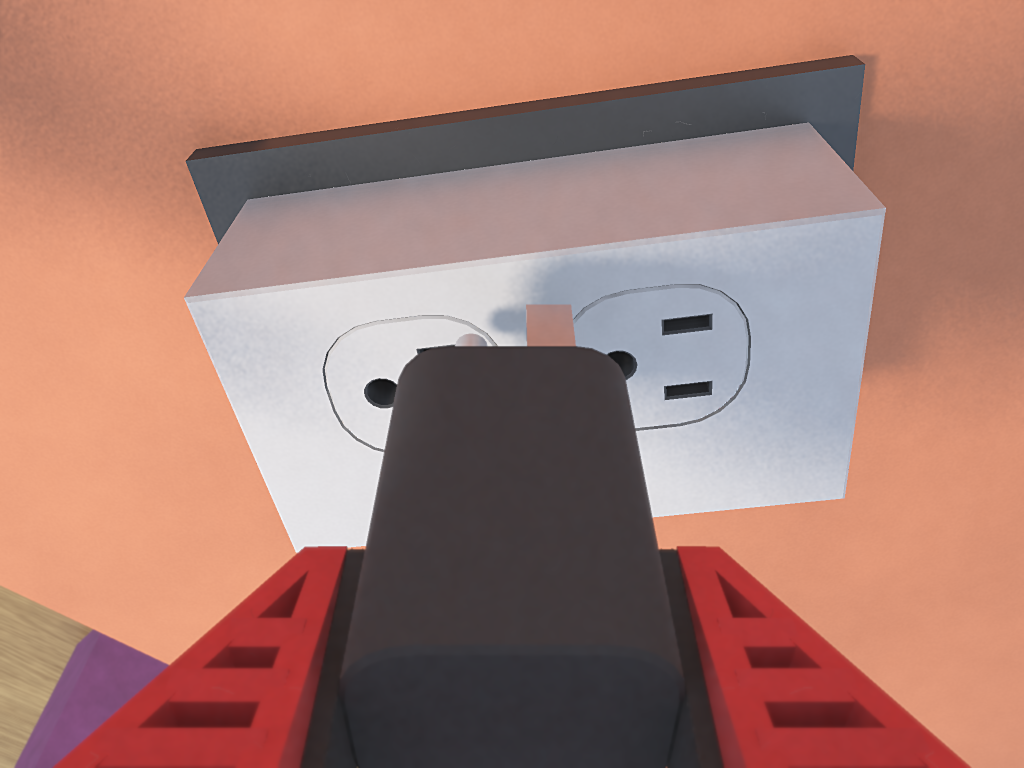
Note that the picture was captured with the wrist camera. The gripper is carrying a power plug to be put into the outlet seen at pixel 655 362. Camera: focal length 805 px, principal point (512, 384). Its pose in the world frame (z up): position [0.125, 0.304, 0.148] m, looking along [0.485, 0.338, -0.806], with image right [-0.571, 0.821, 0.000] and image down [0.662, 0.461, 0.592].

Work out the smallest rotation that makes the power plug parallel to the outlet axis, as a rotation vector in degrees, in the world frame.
[0, 0, 0]
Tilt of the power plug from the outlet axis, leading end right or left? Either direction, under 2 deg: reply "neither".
neither
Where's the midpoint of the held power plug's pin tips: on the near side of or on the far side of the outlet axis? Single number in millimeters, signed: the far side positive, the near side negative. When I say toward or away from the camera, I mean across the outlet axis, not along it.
-11
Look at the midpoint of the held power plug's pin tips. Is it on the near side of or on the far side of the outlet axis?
Near side
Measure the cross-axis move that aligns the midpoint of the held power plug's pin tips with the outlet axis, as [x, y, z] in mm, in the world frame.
[-6.6, 23.0, 0.0]
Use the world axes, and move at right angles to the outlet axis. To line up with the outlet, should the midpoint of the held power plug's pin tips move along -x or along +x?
-x
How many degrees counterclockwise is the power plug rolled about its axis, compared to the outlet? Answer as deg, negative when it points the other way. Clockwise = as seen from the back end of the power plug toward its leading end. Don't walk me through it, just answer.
-8
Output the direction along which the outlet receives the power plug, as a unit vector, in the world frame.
[0.00, 0.00, -1.00]
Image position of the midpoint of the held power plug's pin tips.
(511, 345)
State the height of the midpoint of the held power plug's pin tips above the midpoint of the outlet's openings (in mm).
7
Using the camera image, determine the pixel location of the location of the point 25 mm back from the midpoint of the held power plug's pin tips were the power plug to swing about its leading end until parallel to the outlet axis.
(511, 460)
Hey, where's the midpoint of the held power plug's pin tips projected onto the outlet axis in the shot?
(661, 388)
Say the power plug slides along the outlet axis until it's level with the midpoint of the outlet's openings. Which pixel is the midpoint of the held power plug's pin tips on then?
(511, 320)
